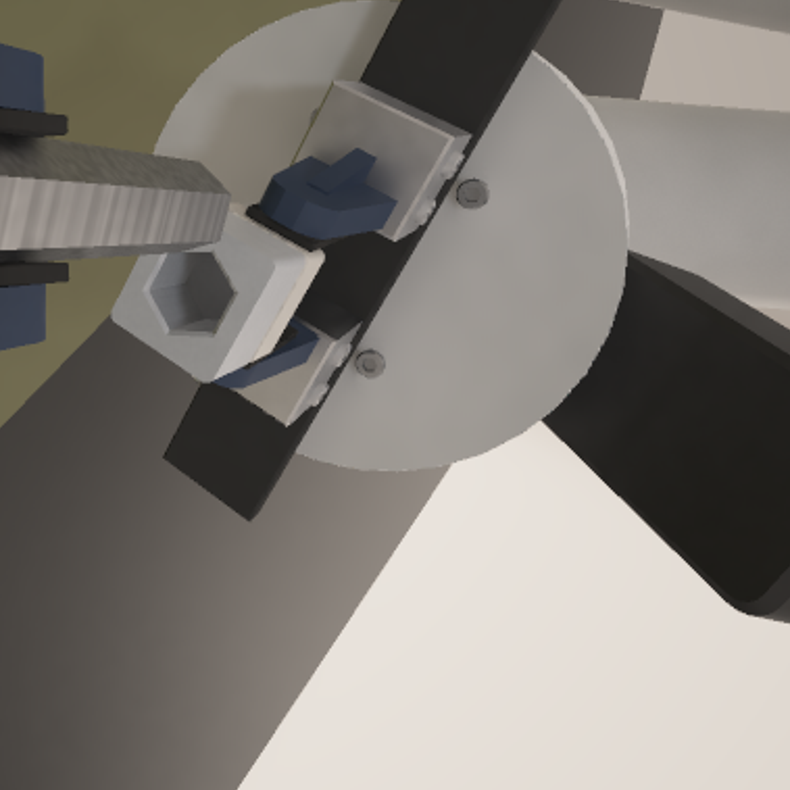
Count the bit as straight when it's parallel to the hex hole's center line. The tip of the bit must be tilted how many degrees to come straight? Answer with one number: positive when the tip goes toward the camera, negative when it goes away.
-1.8°
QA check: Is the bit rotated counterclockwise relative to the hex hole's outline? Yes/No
Yes
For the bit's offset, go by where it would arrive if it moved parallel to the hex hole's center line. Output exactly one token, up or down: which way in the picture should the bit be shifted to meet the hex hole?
down
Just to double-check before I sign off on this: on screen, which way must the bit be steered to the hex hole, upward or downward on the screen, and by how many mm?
Downward, 9 mm
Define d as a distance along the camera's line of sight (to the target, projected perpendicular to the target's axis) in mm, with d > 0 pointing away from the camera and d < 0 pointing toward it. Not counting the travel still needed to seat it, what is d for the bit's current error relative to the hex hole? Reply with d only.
-4
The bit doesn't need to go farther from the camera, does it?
Yes, it does.
